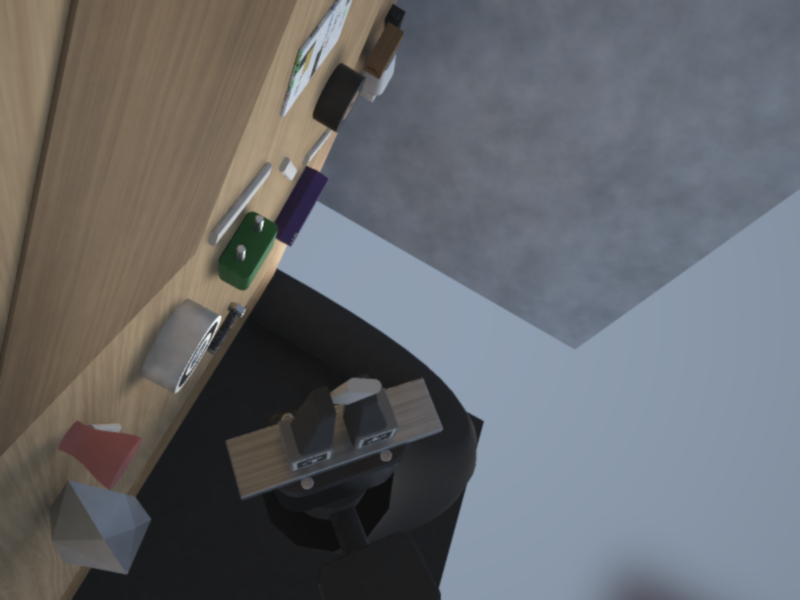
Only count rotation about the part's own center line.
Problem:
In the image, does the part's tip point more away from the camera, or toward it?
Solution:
Toward
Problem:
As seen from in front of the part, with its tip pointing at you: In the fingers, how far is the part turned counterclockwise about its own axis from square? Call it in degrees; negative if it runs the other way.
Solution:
-20.8
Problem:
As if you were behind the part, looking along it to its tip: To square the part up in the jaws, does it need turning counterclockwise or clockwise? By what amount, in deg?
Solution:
Clockwise, 20.8 degrees
